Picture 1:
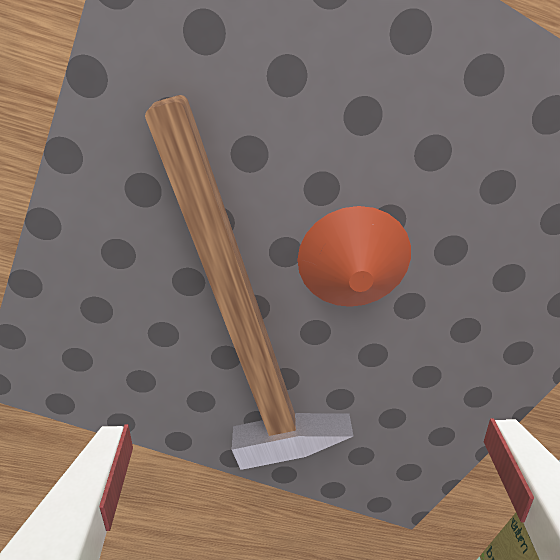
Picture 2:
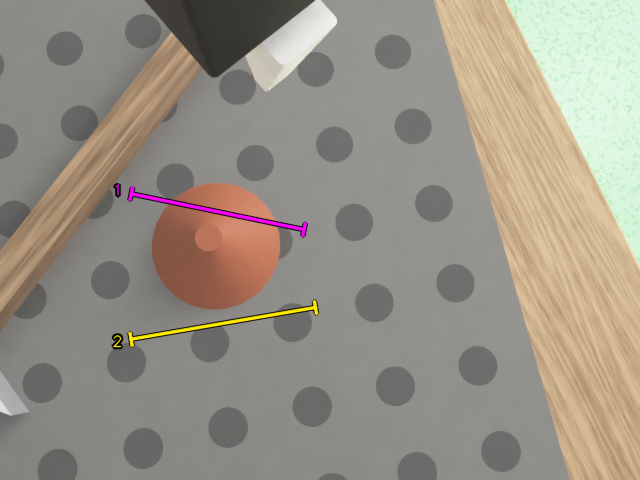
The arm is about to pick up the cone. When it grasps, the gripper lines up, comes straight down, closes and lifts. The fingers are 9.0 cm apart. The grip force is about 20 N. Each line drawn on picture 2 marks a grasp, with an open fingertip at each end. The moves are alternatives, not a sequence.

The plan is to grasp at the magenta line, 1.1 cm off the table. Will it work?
No.

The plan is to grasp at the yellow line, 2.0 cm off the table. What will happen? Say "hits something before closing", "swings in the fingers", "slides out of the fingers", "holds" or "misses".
misses
